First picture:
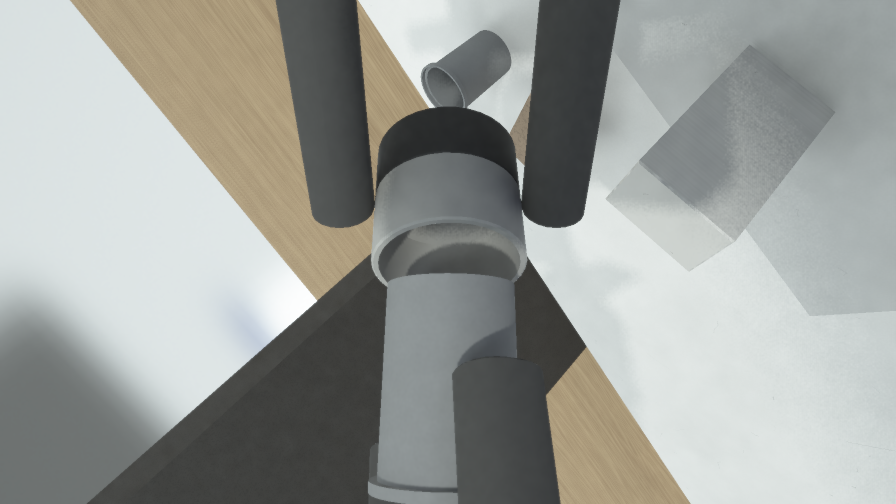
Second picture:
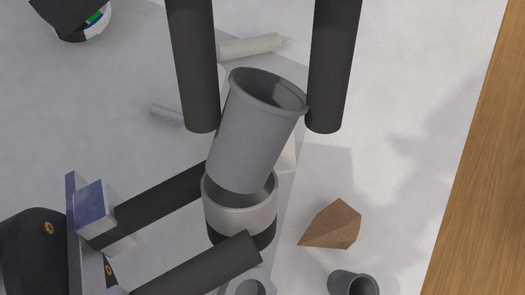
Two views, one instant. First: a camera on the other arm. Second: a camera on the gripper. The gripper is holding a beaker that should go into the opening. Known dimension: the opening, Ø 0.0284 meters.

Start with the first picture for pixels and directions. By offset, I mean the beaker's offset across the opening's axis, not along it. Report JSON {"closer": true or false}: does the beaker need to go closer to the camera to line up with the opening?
{"closer": false}
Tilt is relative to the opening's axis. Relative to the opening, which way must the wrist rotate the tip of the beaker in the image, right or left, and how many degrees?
Left, 2 degrees
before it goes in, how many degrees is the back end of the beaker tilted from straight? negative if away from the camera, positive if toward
-22°
